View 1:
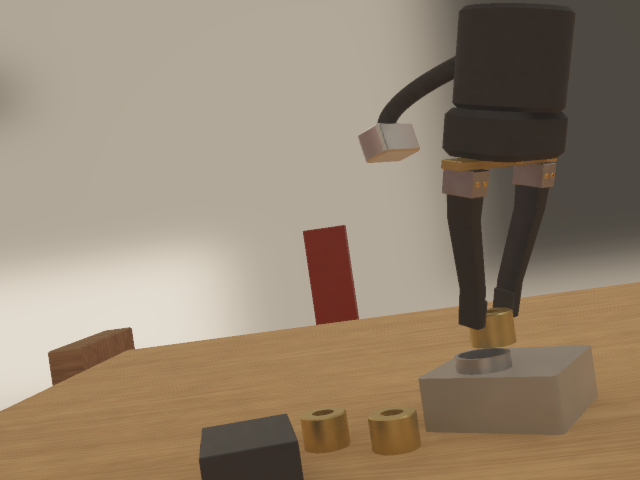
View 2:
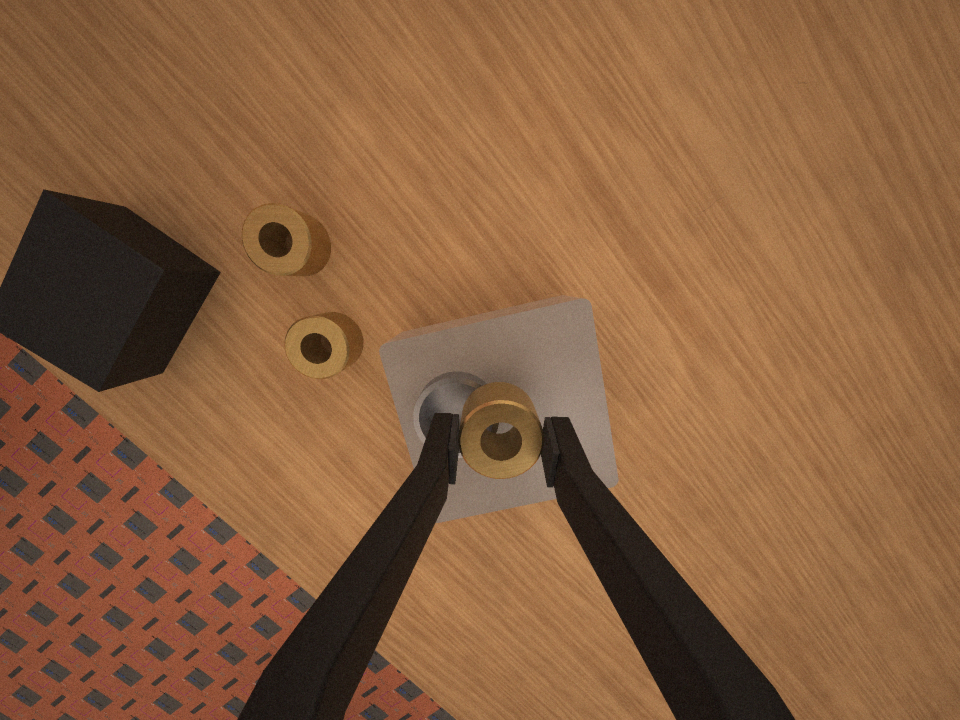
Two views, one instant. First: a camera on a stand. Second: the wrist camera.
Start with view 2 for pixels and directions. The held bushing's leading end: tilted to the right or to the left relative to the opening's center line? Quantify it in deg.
1.1° right
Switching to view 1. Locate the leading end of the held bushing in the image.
(493, 343)
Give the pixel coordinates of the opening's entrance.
(481, 353)
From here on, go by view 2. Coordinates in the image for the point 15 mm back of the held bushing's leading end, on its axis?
(500, 432)
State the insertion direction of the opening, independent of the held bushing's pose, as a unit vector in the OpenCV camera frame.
[-0.01, -0.22, 0.98]
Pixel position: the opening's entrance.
(456, 418)
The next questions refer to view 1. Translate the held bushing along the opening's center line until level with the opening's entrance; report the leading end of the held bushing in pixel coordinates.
(494, 348)
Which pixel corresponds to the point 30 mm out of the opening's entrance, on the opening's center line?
(475, 310)
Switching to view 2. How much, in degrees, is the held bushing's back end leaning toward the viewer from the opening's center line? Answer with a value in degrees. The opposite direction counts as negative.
-0.9
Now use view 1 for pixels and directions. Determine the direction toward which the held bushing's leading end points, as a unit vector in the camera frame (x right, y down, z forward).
[0.15, 0.99, 0.03]
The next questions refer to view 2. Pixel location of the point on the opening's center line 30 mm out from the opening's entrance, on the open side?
(451, 451)
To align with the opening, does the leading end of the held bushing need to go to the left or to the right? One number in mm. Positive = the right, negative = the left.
-18.6
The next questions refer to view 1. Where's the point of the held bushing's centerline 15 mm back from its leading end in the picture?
(490, 322)
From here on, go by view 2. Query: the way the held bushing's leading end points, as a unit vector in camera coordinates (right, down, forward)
[0.01, -0.24, 0.97]
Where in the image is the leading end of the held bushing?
(498, 417)
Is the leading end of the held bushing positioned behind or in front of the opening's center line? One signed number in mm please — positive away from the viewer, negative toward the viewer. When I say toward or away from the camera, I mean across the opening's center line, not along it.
-2.2
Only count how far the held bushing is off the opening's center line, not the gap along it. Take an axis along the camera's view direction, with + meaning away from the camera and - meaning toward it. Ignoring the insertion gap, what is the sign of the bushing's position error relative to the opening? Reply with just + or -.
-
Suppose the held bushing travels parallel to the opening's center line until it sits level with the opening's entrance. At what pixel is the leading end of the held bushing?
(498, 414)
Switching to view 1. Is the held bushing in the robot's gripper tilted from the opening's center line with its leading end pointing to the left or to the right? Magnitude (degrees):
0.1° left
